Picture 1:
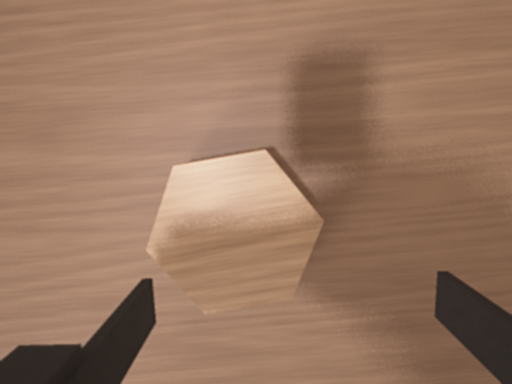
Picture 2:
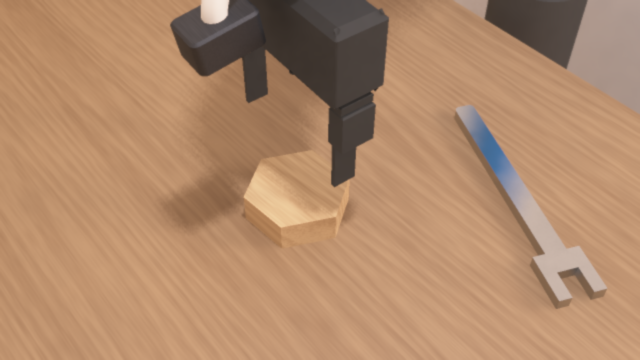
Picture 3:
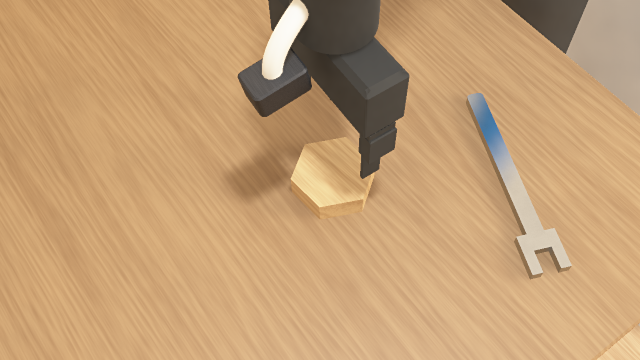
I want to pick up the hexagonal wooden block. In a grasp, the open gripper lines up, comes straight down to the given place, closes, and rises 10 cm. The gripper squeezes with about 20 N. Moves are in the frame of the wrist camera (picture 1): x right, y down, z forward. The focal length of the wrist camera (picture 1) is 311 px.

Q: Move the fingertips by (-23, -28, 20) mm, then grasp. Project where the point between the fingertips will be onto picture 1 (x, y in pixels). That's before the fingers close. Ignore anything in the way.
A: (231, 212)

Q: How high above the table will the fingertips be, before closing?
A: 18 mm

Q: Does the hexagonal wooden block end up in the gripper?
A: Yes

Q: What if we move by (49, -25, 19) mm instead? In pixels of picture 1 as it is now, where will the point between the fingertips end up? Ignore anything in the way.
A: (408, 219)

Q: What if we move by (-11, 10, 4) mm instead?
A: (262, 321)

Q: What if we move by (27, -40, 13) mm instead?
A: (359, 182)
